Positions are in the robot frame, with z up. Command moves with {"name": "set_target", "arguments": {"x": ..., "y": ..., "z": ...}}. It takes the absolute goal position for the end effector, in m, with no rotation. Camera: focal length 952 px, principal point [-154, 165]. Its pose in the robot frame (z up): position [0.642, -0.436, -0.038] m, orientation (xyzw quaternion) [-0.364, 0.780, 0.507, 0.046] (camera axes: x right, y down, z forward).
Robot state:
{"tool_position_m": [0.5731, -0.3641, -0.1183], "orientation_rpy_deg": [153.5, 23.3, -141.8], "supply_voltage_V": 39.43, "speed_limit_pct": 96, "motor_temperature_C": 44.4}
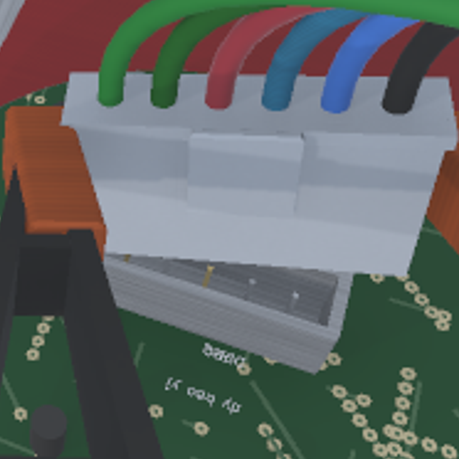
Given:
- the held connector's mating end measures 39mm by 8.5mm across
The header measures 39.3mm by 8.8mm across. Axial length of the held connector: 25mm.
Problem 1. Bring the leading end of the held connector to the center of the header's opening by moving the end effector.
{"name": "set_target", "arguments": {"x": 0.5660, "y": -0.3504, "z": -0.1229}}
